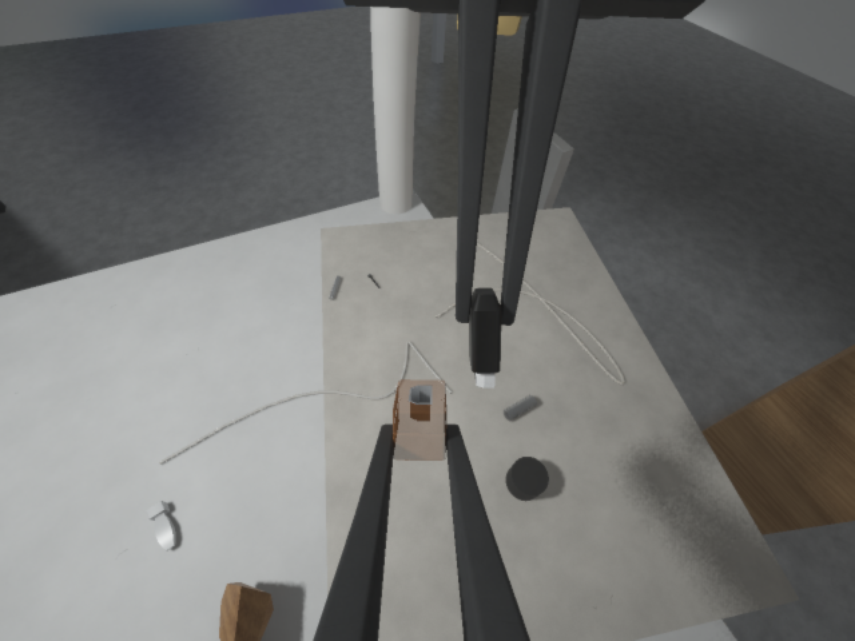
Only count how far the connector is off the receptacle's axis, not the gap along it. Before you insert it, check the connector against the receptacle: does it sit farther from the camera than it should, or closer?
Farther

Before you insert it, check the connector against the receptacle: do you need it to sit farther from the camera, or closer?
Closer

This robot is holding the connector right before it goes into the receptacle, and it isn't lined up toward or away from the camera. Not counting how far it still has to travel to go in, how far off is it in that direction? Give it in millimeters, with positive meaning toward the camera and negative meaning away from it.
-14.7 mm

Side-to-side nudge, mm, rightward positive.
-28.2 mm

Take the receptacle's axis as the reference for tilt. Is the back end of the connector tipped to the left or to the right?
left

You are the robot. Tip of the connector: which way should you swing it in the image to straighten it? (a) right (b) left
b
